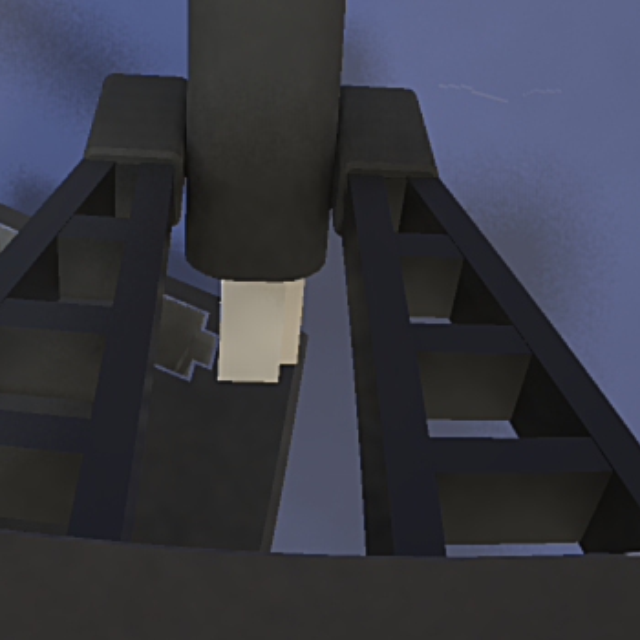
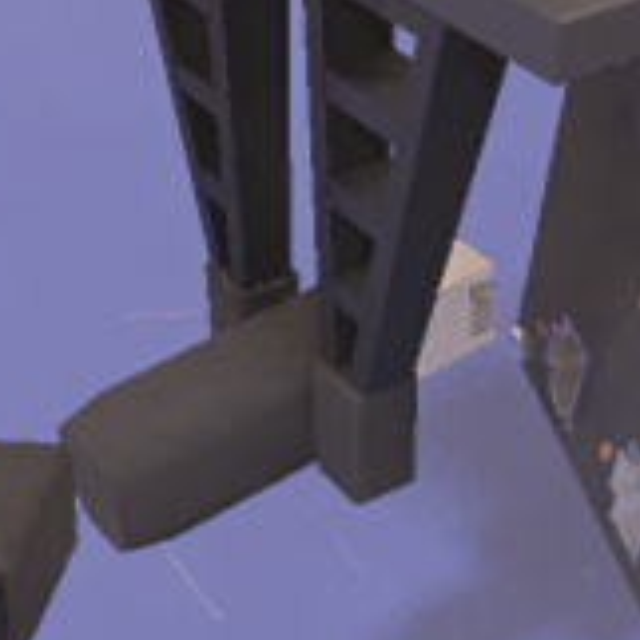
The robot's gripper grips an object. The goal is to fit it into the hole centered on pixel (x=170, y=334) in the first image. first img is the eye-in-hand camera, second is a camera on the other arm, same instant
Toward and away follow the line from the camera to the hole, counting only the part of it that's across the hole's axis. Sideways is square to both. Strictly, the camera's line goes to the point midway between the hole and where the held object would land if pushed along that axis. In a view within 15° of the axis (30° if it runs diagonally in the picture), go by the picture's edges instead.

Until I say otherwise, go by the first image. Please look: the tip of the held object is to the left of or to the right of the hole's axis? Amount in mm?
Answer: Right, 9.1 mm
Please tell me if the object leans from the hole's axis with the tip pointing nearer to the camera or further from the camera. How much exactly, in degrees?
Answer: Nearer, 3°
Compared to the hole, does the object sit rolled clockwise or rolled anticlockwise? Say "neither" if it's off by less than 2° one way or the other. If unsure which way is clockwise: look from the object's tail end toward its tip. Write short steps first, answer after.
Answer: Across its tip, its midline runs from x=209, y=350 to x=285, y=352
Matched to the hole, that would run from x=209, y=347 to x=285, y=355
So it's rolled about 7° anticlockwise
Answer: Anticlockwise
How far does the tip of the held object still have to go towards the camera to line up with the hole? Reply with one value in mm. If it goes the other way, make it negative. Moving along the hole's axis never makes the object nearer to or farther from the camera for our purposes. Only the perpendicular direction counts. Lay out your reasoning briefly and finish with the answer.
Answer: The first image: tip at x=247, y=351, hole at x=170, y=334
The second image: tip at x=479, y=288, hole at x=567, y=372
Let g be the gap along the axis, d the offset away from the first image's camera, and s the offset to the right in the first image
s ≈ 9.1 mm
In the first image it looks 2.3 mm out along the axis: 0.73 g + 0.68 d - 0.03 s = 2.3
In the second image it looks 9.5 mm out along the axis: 0.93 g + 0.3 d + 0.21 s = 9.5
Solving: g = 10.6 mm, d = -7.6 mm
Answer: -7.6
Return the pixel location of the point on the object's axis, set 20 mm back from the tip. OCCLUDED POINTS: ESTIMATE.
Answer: x=256, y=198
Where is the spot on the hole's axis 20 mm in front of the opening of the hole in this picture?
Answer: x=229, y=221
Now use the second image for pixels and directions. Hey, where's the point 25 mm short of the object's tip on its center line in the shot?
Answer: x=314, y=373
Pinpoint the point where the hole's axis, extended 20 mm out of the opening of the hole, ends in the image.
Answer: x=416, y=391
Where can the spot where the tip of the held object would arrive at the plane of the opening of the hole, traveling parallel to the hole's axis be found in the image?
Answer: x=558, y=279
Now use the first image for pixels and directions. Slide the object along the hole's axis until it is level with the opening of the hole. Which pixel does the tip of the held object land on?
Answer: x=213, y=406
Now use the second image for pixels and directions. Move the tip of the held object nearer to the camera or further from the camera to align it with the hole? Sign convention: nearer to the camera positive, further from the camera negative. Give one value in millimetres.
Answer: -0.5
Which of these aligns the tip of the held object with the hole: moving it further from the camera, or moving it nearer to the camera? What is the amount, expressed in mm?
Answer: Further, 0.5 mm
